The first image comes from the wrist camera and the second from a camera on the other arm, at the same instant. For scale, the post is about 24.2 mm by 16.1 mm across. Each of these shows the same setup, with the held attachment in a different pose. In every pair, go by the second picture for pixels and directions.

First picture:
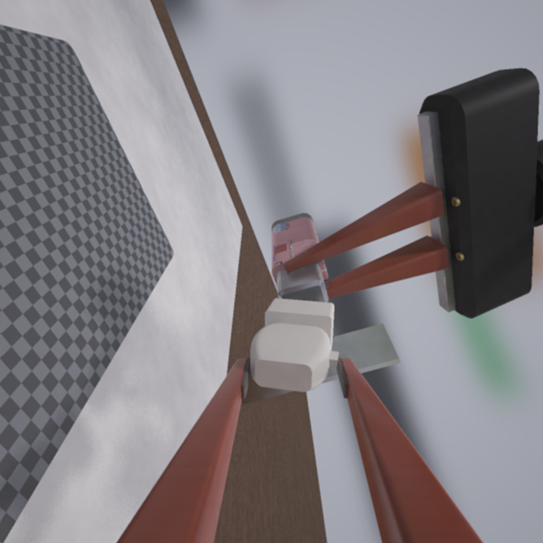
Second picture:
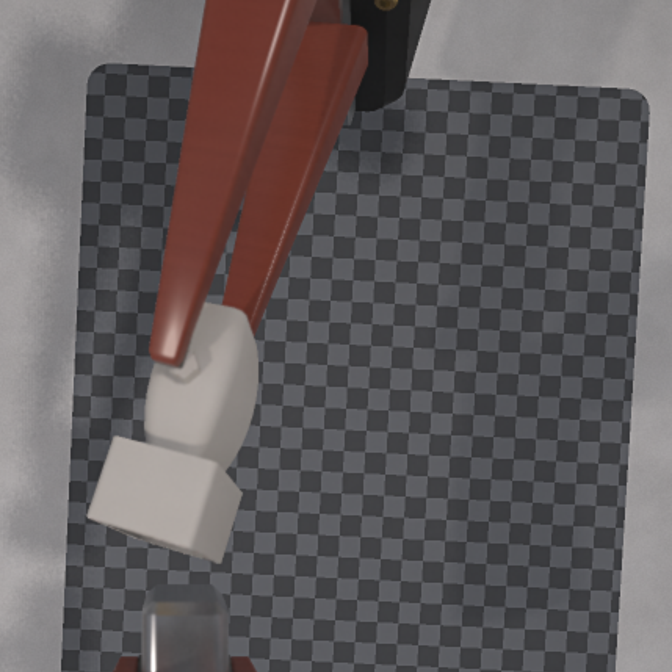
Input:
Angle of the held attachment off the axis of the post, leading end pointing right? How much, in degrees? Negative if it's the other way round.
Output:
-17.8
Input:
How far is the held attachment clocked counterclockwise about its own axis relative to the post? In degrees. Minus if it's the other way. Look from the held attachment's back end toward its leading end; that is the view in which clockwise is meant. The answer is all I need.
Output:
-16.7
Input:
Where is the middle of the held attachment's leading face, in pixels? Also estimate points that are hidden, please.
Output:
(158, 542)
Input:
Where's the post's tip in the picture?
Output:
(184, 592)
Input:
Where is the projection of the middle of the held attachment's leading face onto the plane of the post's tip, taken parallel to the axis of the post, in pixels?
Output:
(158, 590)

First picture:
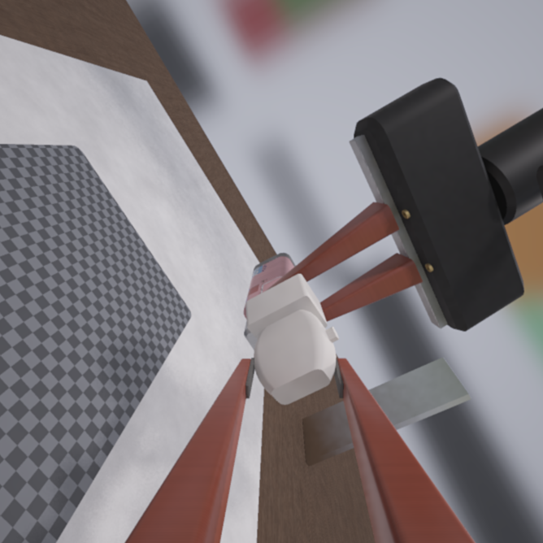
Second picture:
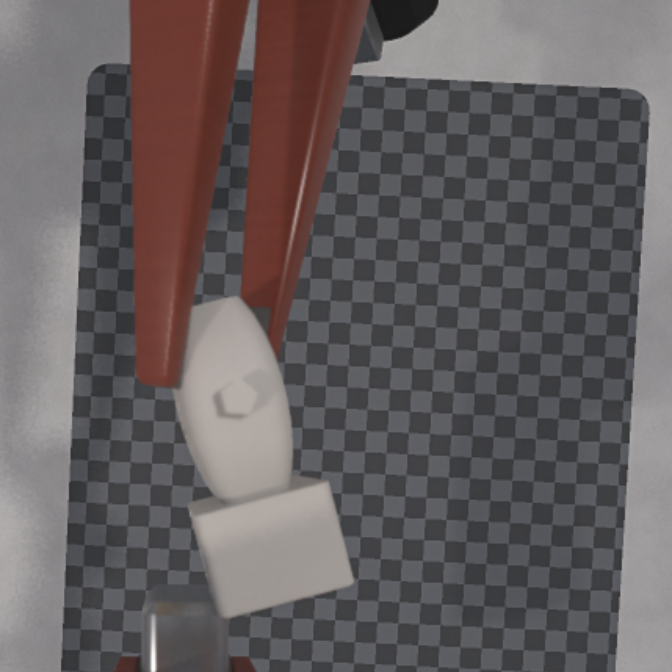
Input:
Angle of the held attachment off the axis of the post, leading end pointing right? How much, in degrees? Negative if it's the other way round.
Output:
14.5
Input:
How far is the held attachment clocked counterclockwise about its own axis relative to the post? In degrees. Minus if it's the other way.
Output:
0.8
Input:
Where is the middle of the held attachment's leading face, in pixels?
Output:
(273, 584)
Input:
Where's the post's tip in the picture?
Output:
(184, 592)
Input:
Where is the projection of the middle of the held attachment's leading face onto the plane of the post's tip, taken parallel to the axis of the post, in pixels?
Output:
(273, 609)

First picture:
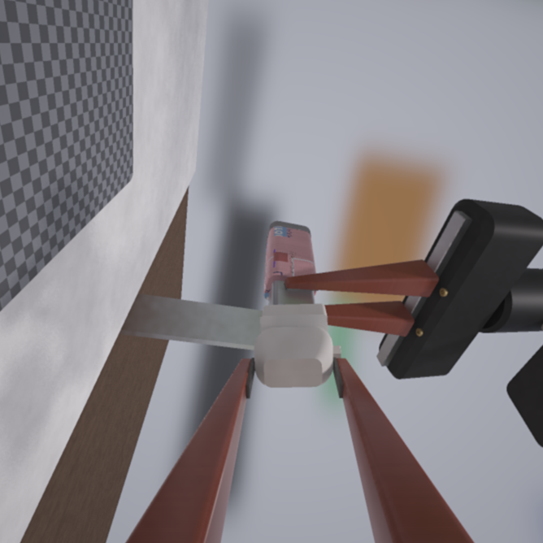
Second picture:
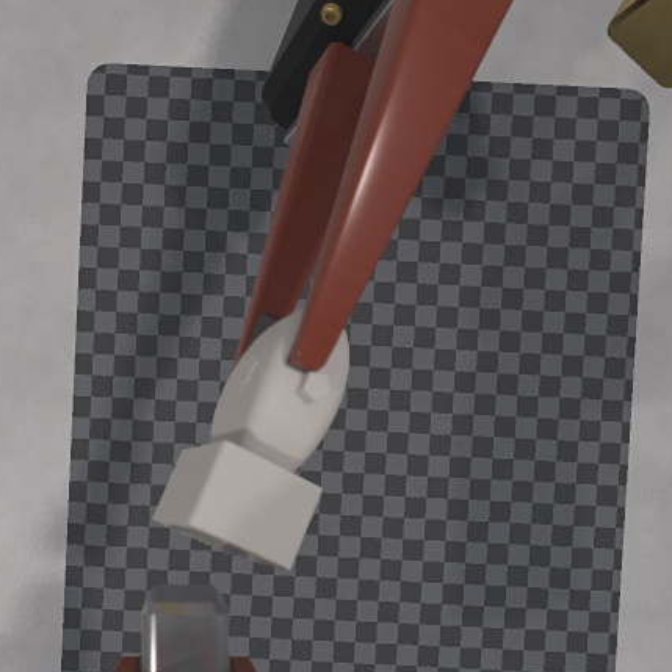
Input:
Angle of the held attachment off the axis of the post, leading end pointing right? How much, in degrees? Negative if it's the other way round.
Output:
-23.0
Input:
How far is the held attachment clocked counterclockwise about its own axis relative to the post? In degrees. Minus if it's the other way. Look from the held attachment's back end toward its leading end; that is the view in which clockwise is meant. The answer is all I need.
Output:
15.0
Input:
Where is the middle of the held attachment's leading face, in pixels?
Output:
(215, 543)
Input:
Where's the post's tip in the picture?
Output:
(184, 592)
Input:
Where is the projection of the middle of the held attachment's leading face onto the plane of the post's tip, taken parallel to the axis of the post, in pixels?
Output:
(215, 592)

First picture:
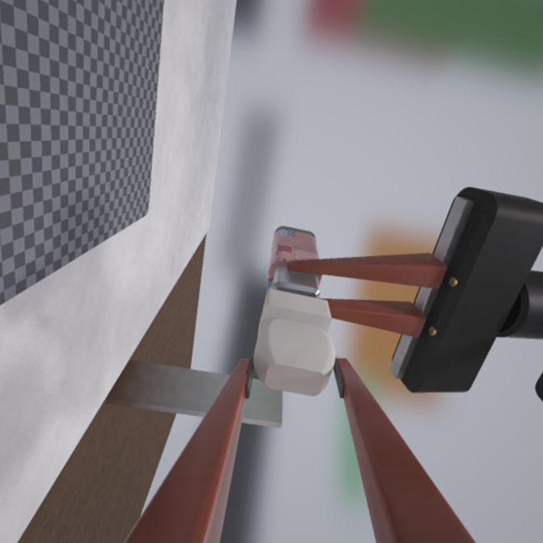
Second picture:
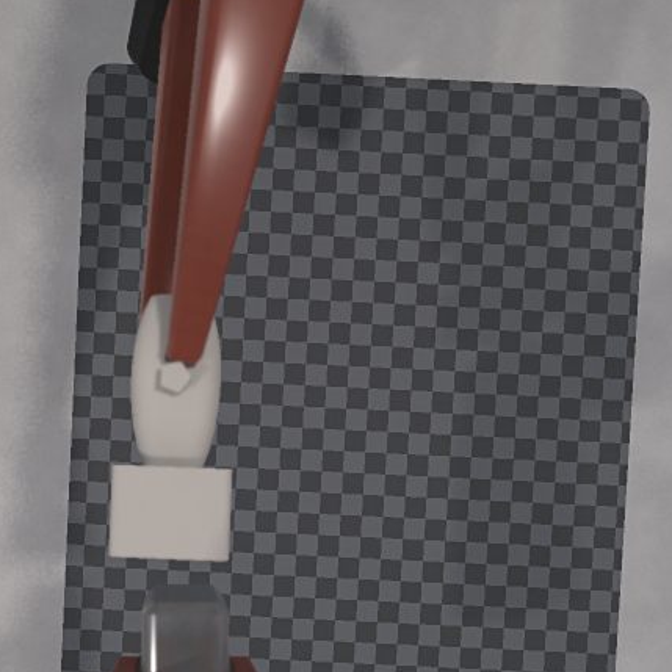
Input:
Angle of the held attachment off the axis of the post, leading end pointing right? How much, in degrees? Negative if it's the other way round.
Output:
-2.2
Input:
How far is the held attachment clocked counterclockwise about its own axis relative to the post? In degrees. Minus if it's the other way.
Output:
-1.1
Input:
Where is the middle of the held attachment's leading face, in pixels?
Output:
(170, 550)
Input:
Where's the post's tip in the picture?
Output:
(184, 592)
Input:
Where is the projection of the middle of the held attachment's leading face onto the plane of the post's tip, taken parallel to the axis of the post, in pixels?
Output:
(170, 592)
